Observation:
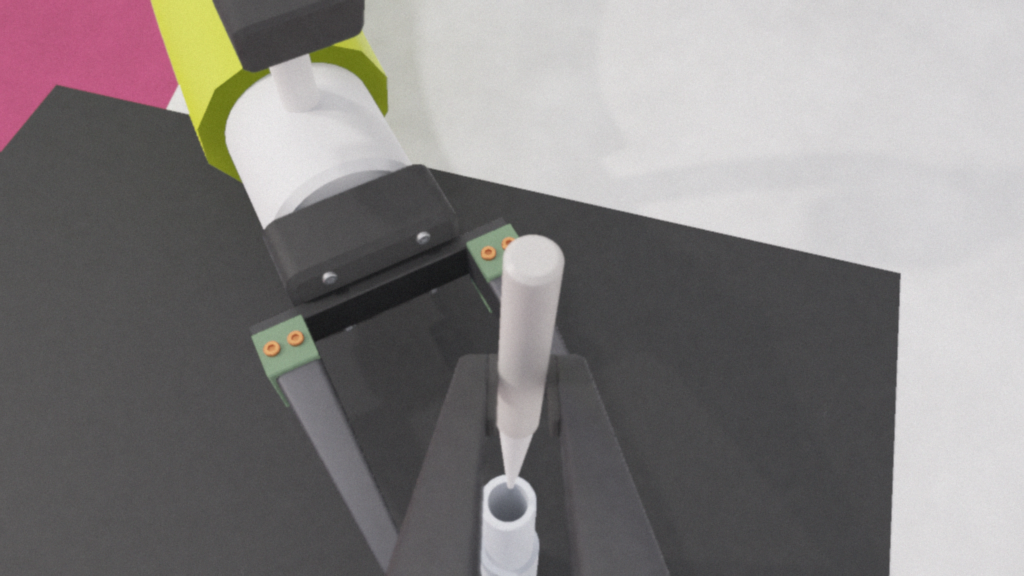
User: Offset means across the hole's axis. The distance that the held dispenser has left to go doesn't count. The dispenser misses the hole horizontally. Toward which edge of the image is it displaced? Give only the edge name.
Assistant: right
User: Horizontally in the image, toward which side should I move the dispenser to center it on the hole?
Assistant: The left.
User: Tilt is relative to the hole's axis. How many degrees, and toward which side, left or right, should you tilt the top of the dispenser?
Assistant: 2 degrees, left
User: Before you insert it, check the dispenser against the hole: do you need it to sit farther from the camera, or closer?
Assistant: Closer
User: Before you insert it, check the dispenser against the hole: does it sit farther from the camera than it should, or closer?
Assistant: Farther
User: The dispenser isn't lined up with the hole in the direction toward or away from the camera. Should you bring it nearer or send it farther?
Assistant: Nearer
